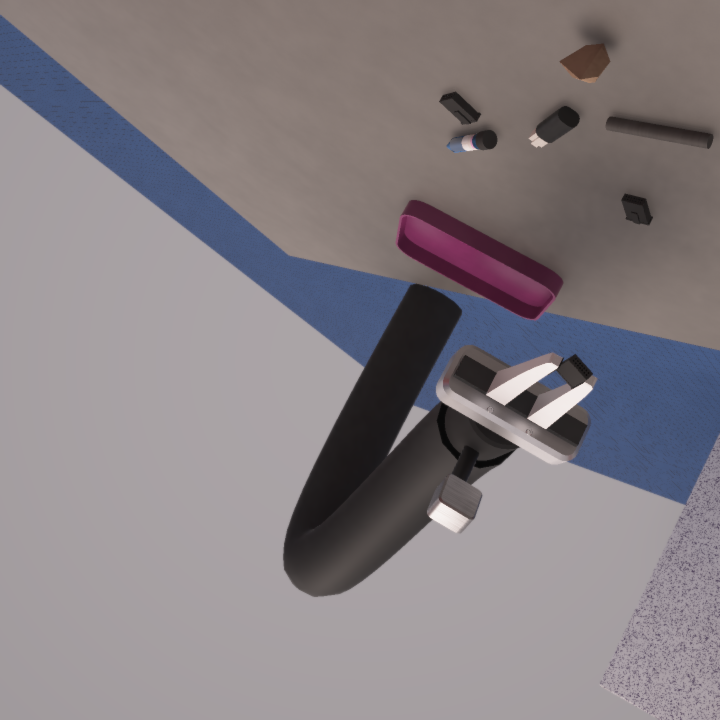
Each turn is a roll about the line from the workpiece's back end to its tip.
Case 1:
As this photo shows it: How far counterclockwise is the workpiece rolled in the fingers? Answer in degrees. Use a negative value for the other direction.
-20
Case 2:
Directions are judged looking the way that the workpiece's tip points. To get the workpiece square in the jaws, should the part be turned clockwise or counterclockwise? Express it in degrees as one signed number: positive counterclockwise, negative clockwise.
-20
